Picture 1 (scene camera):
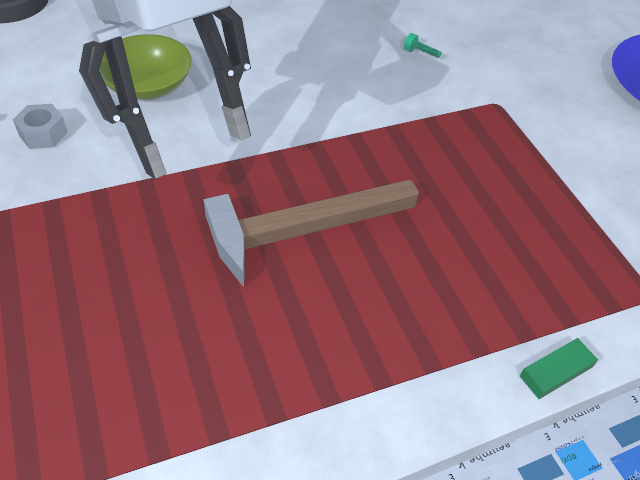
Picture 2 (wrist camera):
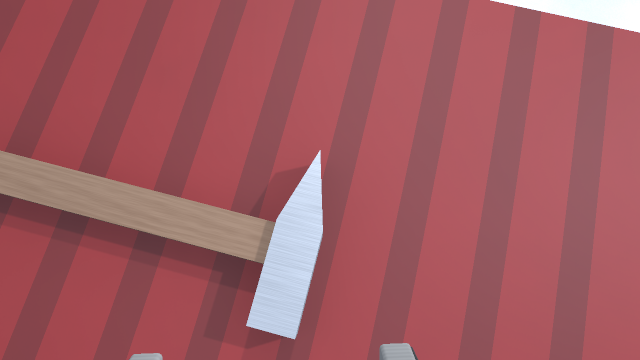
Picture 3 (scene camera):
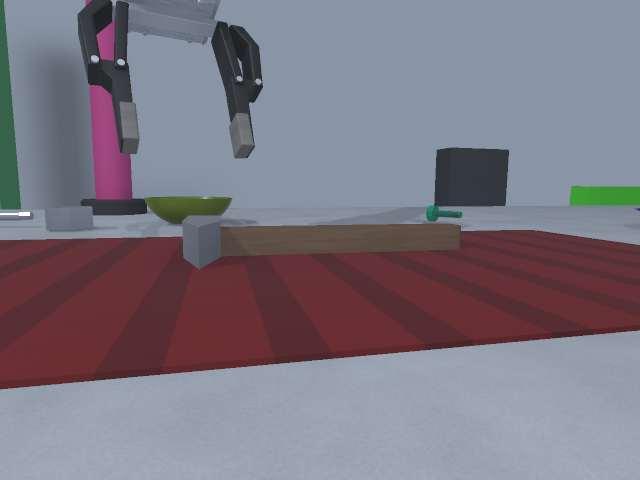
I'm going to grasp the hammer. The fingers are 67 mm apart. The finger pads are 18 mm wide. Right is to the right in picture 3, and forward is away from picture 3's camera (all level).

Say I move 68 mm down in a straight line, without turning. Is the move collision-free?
No.
